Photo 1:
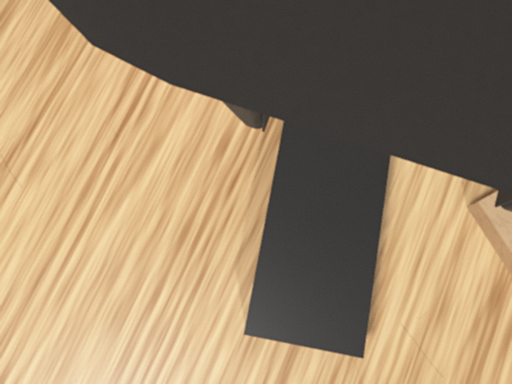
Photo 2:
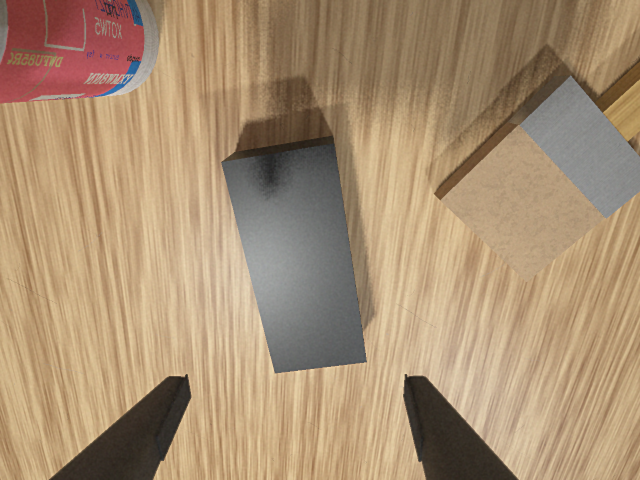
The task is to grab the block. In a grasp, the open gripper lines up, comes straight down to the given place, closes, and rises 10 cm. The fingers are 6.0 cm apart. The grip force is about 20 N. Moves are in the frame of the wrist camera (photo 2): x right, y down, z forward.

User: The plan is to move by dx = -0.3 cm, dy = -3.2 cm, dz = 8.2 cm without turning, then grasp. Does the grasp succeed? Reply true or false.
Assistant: true
